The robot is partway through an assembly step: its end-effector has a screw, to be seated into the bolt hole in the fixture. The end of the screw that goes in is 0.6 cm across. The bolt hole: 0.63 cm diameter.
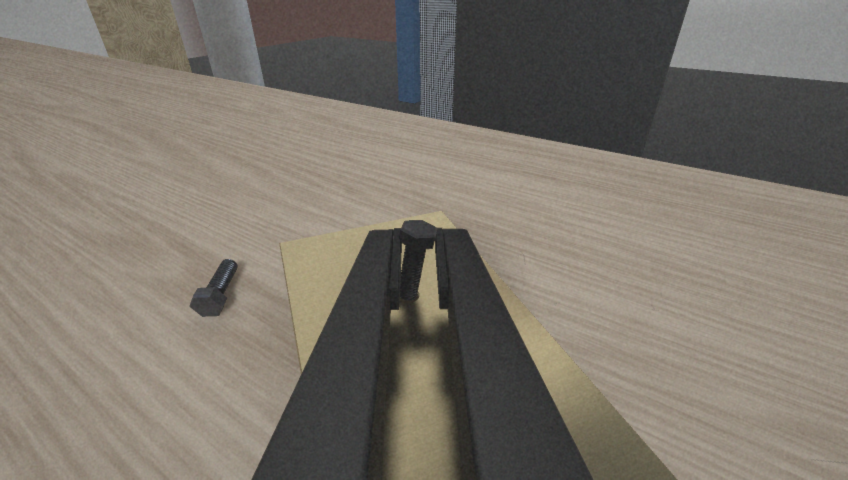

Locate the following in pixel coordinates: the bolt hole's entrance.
[407, 295]
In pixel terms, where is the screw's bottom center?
[407, 294]
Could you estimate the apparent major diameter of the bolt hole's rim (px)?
21
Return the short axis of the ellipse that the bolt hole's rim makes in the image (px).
14
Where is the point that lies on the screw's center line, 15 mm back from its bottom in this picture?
[415, 250]
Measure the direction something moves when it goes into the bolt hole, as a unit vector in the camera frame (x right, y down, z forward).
[0.01, 0.84, 0.55]
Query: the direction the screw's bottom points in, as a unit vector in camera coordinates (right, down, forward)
[-0.17, 0.87, 0.47]
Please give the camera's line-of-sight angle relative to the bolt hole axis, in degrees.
49
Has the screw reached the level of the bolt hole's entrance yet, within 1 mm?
Yes
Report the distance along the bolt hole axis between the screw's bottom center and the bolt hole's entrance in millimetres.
1 mm
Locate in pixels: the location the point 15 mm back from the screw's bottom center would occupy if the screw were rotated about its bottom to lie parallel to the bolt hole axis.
[405, 252]
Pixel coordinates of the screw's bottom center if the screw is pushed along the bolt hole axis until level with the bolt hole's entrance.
[407, 296]
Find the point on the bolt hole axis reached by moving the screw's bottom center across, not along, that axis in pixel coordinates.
[407, 293]
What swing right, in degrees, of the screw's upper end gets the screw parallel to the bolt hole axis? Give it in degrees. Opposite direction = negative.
-10
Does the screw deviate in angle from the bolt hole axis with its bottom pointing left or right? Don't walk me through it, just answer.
Left
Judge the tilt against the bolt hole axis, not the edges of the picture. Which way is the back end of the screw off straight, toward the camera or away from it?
Away from the camera, by 4°.
